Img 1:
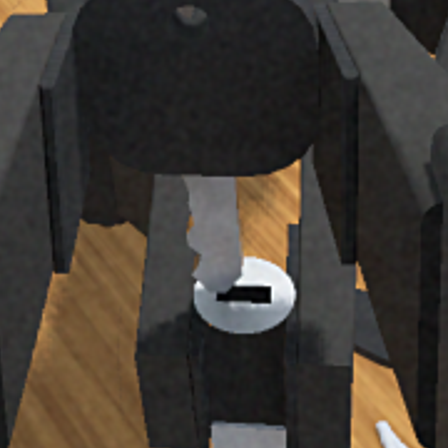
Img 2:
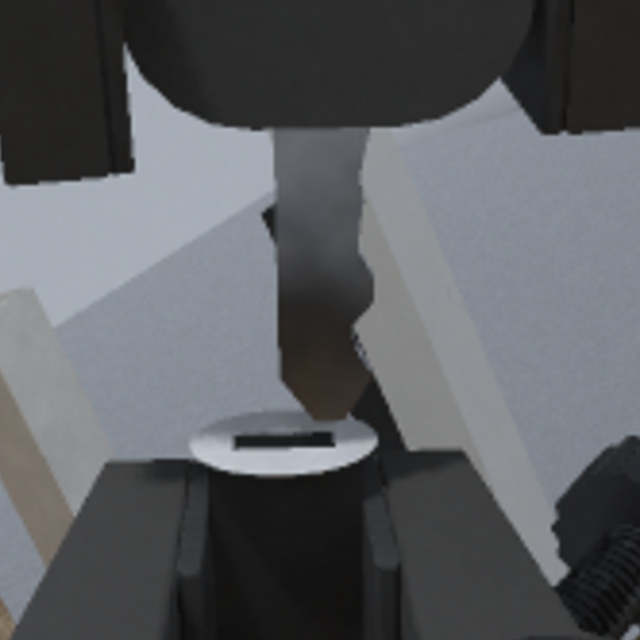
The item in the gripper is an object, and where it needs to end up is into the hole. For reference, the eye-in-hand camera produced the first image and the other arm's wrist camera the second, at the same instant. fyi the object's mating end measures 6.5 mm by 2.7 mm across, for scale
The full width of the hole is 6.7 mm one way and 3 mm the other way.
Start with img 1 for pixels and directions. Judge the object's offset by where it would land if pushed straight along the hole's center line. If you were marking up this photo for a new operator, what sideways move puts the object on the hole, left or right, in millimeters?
Right, 3.1 mm
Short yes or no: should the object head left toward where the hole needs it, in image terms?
No
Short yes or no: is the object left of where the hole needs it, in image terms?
Yes
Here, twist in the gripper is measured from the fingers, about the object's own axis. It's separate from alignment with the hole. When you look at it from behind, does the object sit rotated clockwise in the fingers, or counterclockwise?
clockwise
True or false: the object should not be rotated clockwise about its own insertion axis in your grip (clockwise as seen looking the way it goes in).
True
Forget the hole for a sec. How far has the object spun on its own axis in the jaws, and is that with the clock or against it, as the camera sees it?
8 degrees with the clock
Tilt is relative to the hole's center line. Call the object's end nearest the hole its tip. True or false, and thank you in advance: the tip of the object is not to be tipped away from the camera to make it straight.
True
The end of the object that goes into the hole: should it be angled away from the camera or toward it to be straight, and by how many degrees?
Toward the camera, 2°
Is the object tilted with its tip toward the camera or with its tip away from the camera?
It's tilted 2° with its tip away from the camera.
